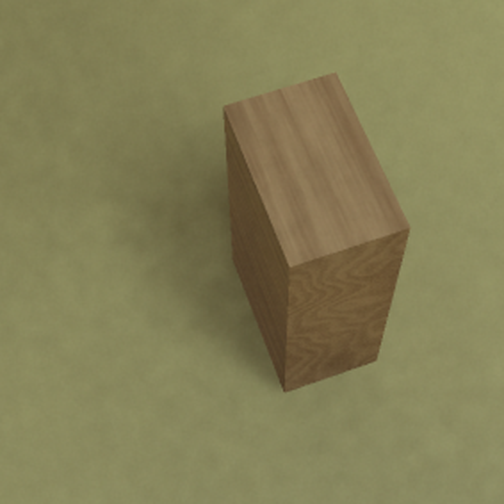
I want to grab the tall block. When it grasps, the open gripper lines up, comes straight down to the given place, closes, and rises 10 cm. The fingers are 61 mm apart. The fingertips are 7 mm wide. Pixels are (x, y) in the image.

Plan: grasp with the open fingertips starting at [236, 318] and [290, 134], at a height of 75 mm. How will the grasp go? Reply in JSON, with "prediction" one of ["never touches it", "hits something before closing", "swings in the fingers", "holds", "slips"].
{"prediction": "hits something before closing"}
